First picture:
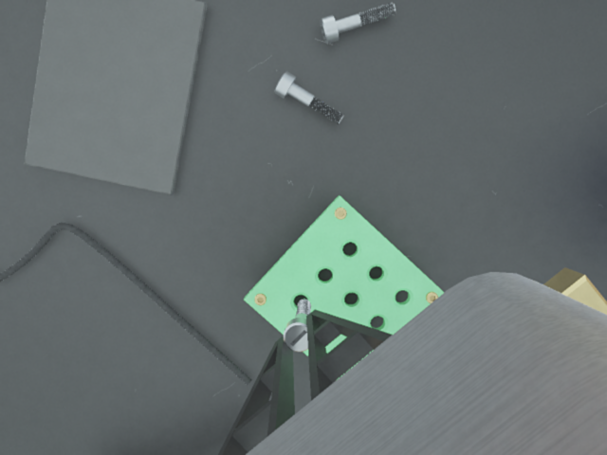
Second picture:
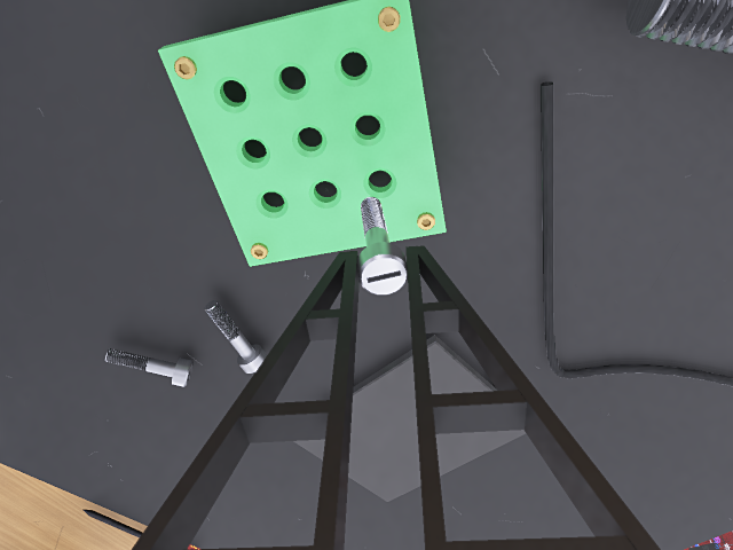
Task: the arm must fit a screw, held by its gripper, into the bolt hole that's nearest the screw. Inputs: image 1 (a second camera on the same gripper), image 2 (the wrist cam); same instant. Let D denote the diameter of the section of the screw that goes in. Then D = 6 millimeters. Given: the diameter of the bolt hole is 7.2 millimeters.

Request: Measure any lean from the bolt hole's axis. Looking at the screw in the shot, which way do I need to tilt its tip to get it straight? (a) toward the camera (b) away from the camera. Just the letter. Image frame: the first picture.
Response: b
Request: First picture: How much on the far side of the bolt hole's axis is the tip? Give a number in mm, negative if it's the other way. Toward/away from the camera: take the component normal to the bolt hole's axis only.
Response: -2.1
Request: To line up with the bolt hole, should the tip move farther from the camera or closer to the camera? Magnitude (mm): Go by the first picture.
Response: Farther, 2.1 mm
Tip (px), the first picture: [304, 305]
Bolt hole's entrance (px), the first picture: [300, 302]
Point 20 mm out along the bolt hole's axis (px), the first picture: [301, 316]
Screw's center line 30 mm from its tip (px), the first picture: [299, 333]
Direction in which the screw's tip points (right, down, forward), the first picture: [0.09, -0.18, 0.98]
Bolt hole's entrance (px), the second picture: [380, 183]
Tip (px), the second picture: [370, 205]
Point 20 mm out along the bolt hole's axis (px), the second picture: [379, 216]
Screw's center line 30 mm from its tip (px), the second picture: [382, 267]
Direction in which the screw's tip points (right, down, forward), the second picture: [-0.08, -0.58, 0.81]
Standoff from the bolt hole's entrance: 11.8 mm
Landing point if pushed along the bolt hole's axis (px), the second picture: [371, 186]
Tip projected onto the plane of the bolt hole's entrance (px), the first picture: [303, 297]
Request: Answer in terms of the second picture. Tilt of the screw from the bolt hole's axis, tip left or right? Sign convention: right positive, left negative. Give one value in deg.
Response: -6.5
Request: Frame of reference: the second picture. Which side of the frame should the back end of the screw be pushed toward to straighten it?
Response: Left
